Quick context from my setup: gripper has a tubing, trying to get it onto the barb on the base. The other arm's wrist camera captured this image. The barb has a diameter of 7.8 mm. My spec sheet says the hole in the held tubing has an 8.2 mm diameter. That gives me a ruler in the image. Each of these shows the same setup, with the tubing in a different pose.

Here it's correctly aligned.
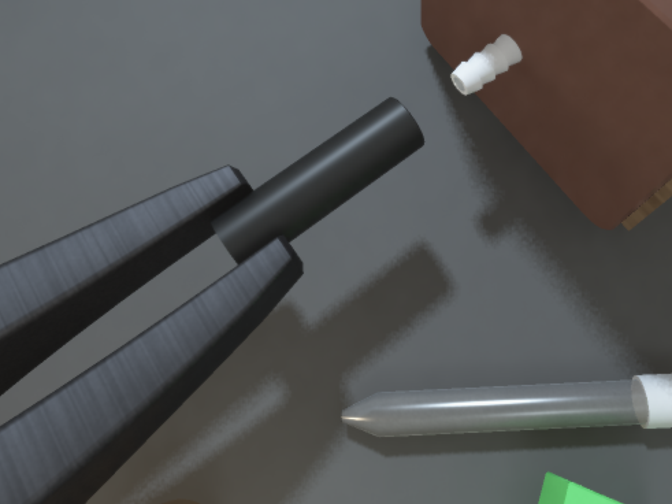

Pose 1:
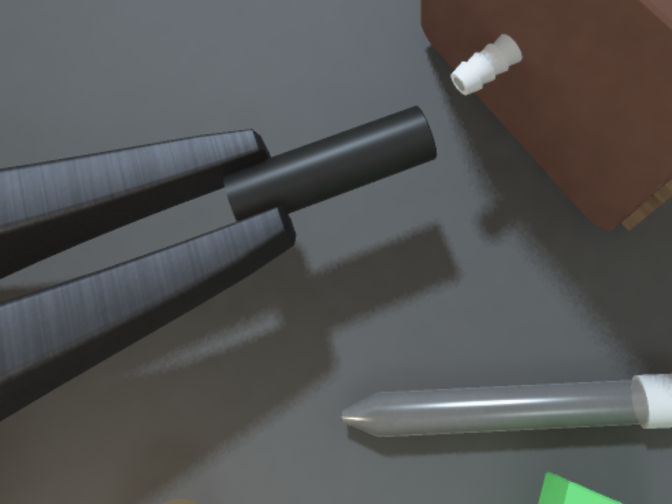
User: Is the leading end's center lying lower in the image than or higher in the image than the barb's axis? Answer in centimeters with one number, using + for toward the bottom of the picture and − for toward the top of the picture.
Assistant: 0.47
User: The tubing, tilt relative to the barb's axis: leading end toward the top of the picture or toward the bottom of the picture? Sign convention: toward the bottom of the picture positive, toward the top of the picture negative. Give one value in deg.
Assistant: 15
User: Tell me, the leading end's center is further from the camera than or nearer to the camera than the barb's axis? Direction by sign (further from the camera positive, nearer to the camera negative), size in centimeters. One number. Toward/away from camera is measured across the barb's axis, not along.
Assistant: 0.60

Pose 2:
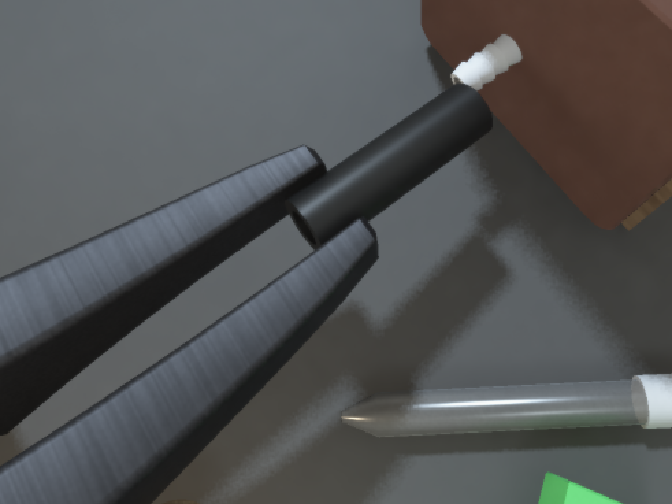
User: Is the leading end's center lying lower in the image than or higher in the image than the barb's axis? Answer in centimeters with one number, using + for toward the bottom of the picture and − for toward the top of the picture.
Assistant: 0.62
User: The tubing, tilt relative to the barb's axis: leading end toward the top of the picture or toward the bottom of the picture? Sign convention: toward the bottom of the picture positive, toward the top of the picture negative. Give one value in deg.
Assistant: 0
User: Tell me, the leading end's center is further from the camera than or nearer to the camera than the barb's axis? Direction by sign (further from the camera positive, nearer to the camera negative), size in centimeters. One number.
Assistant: -0.16

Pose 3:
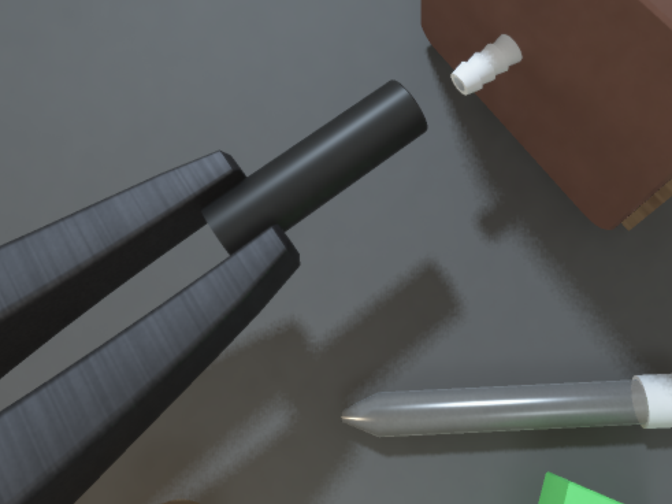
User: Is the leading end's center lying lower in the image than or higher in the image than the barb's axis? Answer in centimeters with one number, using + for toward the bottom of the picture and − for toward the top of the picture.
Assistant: -0.26
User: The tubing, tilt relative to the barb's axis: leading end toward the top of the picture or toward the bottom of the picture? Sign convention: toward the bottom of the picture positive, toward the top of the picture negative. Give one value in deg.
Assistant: 0
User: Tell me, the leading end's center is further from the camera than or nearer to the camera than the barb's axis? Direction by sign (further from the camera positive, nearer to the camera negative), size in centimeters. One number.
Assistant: -0.80

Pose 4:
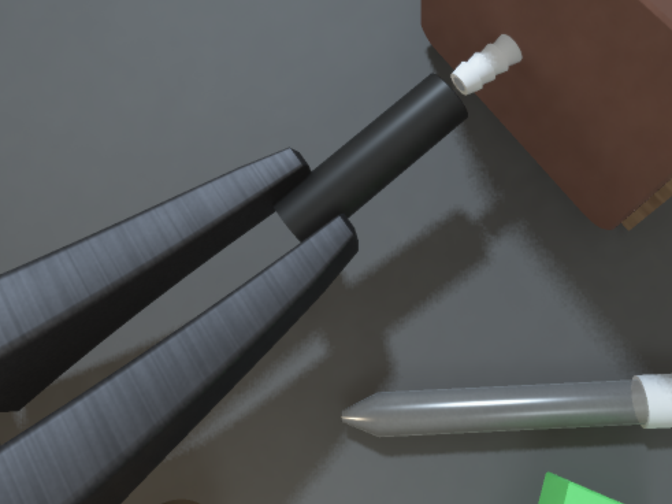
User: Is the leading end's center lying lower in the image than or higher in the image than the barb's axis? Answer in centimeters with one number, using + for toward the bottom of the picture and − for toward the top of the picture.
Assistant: 0.08
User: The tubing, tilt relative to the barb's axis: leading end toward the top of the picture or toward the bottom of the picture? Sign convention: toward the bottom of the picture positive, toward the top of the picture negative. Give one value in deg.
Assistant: -4
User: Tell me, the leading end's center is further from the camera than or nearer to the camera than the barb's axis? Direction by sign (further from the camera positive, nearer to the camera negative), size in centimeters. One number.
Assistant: 0.19

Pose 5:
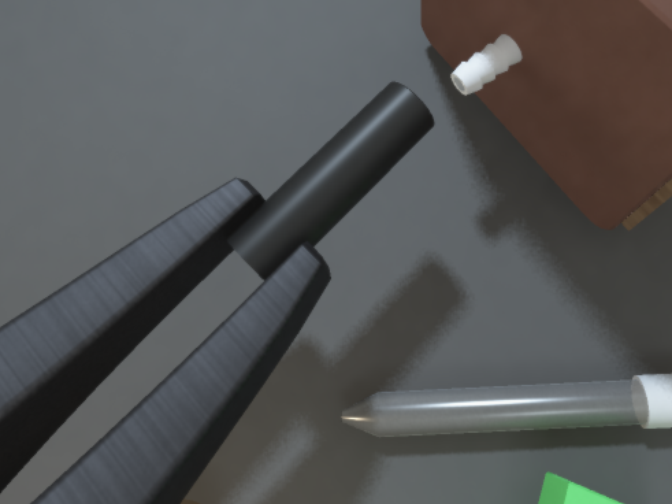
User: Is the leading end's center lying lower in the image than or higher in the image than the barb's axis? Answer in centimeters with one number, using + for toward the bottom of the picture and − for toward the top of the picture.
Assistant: -0.24
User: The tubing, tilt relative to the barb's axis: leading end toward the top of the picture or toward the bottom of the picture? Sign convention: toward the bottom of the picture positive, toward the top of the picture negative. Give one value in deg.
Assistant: -9
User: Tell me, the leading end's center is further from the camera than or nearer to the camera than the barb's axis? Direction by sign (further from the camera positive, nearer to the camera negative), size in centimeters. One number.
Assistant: -0.67
